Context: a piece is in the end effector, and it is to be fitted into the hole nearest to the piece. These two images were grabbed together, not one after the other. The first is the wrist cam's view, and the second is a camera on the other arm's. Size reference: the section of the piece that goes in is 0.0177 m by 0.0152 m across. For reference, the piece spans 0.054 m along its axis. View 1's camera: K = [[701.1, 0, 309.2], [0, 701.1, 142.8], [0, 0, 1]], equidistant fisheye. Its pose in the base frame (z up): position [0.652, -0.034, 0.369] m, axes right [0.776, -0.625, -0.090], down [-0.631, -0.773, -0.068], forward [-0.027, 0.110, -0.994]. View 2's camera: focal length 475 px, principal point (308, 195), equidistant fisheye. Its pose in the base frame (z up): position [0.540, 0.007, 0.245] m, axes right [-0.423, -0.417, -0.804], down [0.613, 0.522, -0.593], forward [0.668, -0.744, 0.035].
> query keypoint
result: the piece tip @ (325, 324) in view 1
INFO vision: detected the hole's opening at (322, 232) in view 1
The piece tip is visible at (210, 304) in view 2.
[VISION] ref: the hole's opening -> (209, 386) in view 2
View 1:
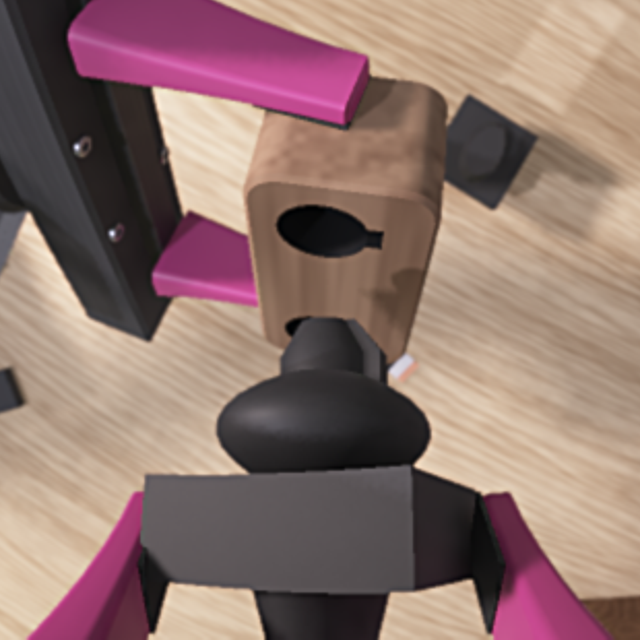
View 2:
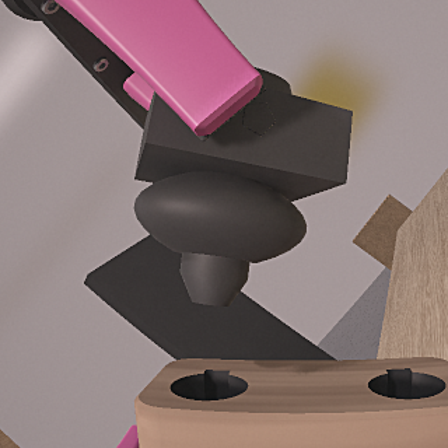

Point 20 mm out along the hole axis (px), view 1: (303, 330)
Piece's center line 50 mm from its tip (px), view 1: (324, 624)
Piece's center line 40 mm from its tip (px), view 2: (234, 130)
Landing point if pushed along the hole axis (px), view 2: (213, 380)
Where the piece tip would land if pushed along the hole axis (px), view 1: (341, 236)
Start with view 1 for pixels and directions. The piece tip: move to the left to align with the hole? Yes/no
Yes
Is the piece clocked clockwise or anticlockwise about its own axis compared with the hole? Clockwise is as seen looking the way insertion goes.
Anticlockwise
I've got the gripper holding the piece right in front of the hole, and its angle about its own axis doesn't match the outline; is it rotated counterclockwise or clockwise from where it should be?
It's rotated 23° counterclockwise from where it should be.
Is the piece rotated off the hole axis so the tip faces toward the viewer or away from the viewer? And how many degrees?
Toward, 6°
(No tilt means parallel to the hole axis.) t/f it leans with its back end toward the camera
false
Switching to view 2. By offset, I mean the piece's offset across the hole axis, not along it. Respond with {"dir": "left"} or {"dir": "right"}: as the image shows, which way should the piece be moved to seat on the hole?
{"dir": "left"}
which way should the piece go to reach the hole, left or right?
left
